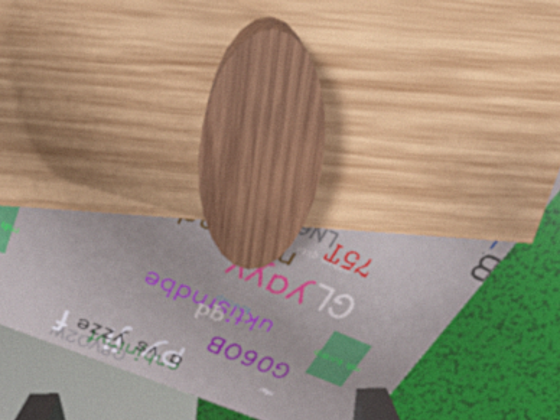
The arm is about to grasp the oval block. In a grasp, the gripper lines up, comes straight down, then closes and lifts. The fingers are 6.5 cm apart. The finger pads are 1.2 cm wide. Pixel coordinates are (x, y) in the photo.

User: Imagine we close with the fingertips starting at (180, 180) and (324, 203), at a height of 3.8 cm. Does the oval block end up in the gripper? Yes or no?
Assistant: Yes
